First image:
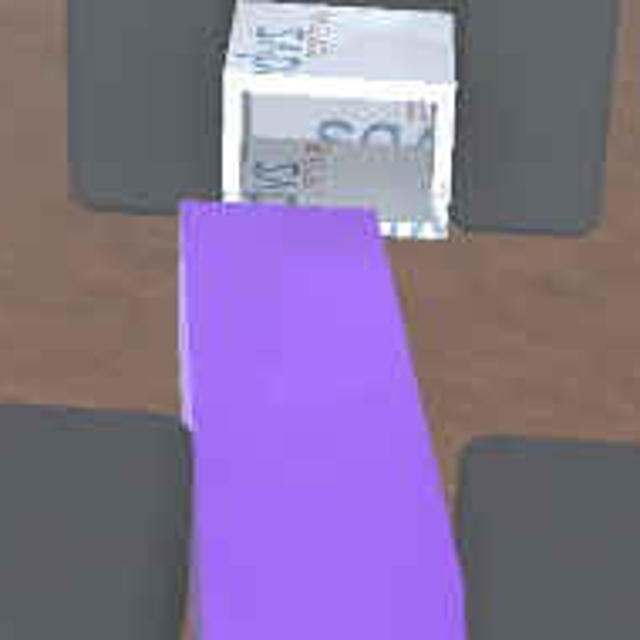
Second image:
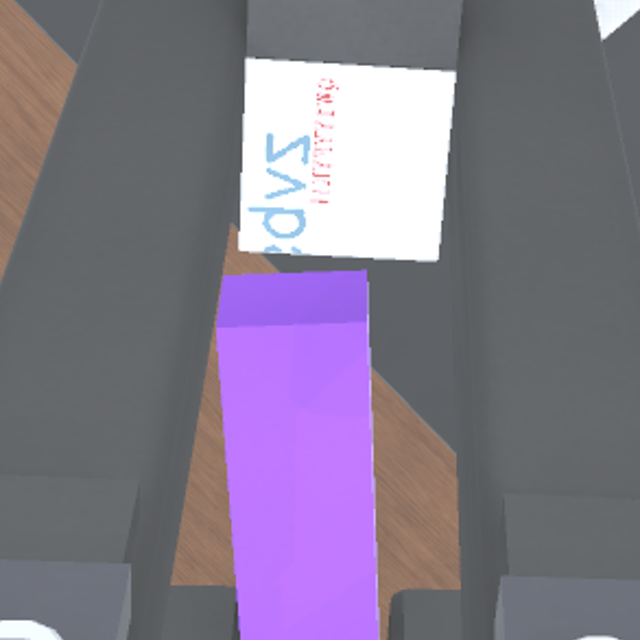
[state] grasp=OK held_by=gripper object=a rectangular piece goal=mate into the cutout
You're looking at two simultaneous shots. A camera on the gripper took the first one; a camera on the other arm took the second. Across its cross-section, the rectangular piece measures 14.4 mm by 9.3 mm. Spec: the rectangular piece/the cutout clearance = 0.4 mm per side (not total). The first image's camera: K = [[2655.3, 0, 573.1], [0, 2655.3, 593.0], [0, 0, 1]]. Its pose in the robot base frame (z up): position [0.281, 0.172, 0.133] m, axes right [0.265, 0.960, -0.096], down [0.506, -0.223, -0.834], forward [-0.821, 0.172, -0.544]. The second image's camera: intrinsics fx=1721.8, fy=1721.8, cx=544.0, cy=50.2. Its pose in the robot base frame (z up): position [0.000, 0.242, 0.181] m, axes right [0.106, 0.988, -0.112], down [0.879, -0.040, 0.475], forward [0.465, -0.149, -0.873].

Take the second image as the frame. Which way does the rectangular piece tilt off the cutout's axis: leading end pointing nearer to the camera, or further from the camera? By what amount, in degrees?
Further, 0.7 deg

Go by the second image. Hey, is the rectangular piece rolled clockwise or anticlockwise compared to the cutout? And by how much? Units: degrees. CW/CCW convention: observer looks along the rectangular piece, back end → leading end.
Clockwise, 1.2 deg

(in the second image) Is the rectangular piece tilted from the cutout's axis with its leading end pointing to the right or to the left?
Left

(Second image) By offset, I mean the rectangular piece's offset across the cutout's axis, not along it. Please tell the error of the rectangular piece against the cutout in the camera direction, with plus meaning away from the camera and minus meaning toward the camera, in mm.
+4.4 mm

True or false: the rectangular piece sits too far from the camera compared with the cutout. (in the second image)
True
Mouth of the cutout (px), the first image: x=337, y=158
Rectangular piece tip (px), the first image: x=276, y=263
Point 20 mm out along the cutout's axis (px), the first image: x=330, y=253
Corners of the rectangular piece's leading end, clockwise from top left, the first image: x=181, y=200, x=375, y=208, x=368, y=323, x=177, y=317
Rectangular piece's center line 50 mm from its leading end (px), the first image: x=318, y=574
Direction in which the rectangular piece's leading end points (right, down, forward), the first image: [-0.15, -0.47, 0.87]
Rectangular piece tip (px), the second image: x=293, y=298
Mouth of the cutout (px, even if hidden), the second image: x=341, y=221
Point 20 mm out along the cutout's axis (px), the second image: x=329, y=395
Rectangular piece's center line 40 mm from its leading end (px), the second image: x=310, y=609
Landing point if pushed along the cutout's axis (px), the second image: x=299, y=195
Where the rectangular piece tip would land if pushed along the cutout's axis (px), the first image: x=282, y=207

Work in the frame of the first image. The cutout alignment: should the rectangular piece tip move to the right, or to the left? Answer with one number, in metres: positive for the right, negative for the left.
0.0039

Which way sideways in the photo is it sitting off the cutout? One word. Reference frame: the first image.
left
